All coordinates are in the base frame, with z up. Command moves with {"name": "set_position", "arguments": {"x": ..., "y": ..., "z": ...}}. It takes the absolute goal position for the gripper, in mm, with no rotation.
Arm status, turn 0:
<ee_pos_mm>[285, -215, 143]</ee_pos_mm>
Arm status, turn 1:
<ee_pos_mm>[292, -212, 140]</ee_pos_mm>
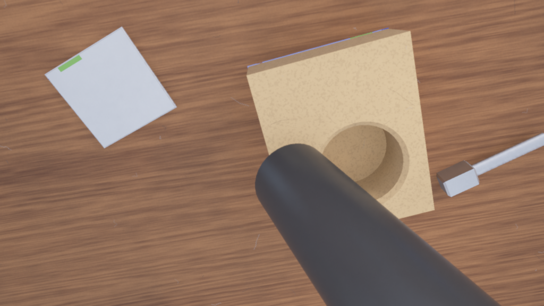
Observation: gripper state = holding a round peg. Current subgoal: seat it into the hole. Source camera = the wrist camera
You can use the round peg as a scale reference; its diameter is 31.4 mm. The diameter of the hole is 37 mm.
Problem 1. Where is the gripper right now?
[292, -212, 140]
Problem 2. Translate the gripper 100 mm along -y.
{"name": "set_position", "arguments": {"x": 292, "y": -312, "z": 140}}
